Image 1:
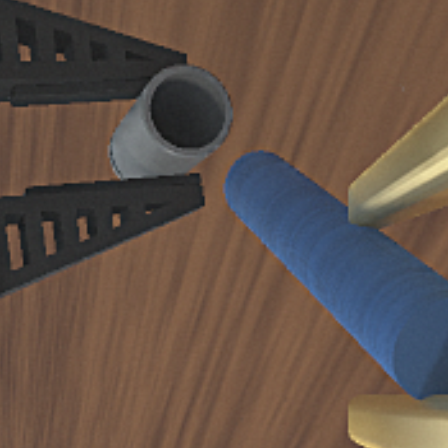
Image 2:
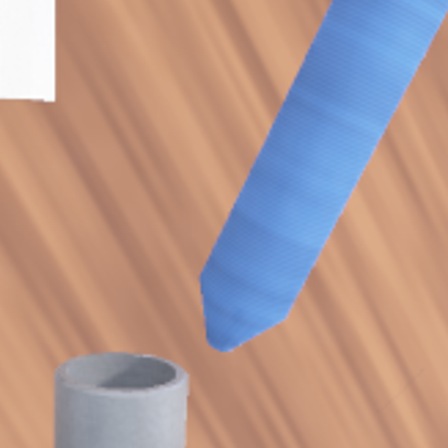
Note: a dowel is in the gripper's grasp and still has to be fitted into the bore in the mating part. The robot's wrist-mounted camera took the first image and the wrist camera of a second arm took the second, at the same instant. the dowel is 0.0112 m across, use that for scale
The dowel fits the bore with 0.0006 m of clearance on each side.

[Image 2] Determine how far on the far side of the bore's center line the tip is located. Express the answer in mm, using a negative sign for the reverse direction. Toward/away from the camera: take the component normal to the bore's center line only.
9
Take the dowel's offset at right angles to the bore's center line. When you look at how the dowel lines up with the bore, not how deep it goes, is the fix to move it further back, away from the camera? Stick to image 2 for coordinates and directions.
No
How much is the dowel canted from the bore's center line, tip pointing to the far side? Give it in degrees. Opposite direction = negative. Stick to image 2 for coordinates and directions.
2
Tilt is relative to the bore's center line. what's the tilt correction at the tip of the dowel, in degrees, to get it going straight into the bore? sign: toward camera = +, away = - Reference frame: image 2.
+2°
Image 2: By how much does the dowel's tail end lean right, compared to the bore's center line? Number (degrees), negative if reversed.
22
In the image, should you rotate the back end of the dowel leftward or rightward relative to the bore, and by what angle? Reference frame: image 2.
Leftward, 22°
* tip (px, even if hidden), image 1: (248, 177)
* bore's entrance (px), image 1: (188, 110)
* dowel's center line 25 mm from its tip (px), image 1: (292, 215)
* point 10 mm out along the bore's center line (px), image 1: (202, 95)
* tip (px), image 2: (217, 346)
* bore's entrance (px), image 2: (121, 371)
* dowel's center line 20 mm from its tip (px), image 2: (295, 192)
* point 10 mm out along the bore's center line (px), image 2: (124, 283)
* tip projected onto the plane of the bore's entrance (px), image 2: (217, 351)
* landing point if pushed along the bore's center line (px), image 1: (247, 177)
